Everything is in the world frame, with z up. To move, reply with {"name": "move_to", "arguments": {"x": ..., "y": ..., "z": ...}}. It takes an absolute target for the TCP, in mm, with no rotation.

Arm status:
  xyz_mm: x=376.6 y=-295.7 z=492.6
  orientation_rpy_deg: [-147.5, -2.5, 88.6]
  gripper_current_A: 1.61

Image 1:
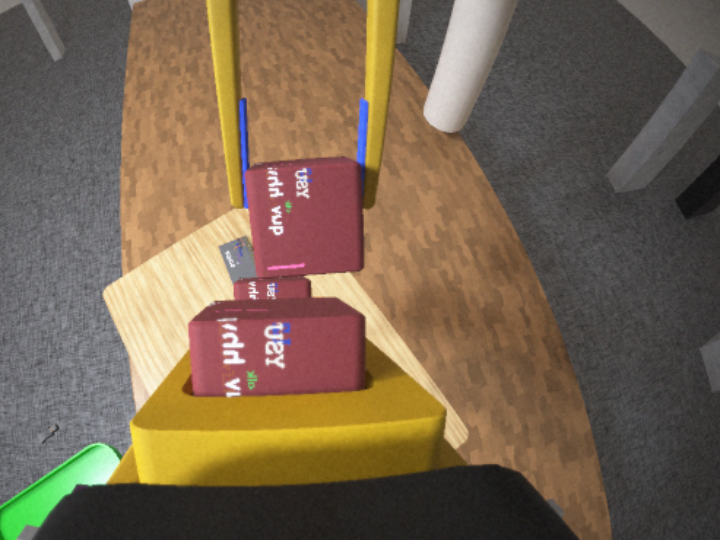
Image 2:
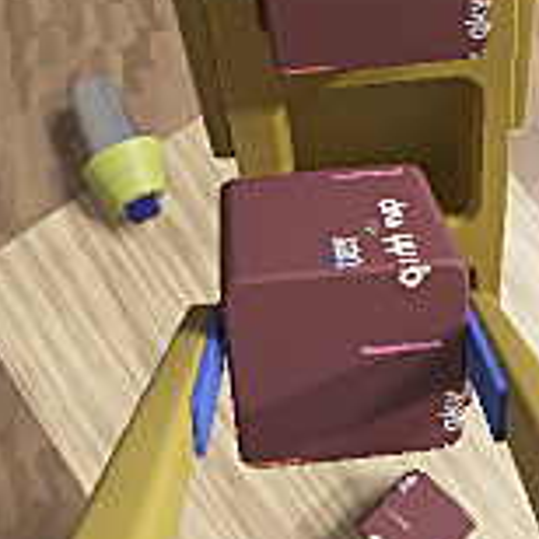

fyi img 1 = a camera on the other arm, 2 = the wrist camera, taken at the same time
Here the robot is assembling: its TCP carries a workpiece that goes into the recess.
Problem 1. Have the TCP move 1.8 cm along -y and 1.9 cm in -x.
{"name": "move_to", "arguments": {"x": 357.6, "y": -313.7, "z": 492.6}}
